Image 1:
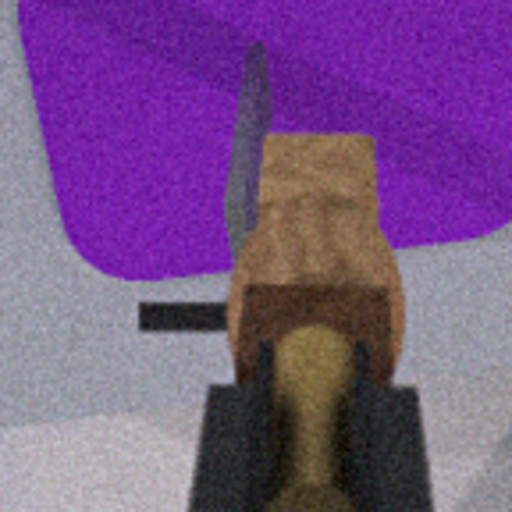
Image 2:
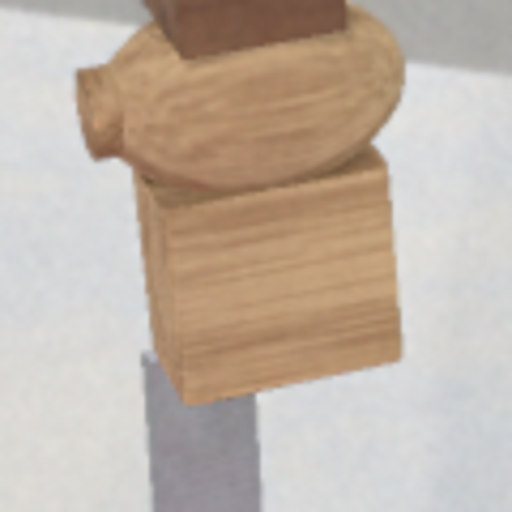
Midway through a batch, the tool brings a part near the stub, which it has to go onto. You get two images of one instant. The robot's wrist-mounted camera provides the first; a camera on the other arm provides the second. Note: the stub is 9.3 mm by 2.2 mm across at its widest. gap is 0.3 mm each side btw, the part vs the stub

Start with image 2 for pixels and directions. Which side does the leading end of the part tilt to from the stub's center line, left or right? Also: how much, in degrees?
2° right
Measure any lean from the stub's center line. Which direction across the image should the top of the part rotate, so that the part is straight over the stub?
Right
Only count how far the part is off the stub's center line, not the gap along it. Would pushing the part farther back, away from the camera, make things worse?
No
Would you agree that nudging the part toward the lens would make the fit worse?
Yes
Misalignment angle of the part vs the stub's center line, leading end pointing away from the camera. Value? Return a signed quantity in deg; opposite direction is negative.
0
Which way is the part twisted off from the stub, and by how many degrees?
Clockwise, 9°
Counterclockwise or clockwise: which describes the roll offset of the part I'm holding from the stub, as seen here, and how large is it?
Clockwise, 9°.
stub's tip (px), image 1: [240, 245]
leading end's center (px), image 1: [318, 213]
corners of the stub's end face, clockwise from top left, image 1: [223, 207], [243, 204], [257, 282], [237, 285]
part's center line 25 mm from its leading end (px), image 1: [316, 324]
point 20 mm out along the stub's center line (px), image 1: [231, 325]
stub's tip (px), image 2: [197, 343]
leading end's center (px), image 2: [277, 355]
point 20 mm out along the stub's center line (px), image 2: [183, 125]
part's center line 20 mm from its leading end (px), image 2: [255, 132]
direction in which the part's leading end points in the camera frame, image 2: [0.06, 0.90, 0.43]
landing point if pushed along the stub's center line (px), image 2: [278, 378]
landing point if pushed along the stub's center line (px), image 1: [318, 206]
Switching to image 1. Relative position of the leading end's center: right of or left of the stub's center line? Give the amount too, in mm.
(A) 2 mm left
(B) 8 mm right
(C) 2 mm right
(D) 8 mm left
B
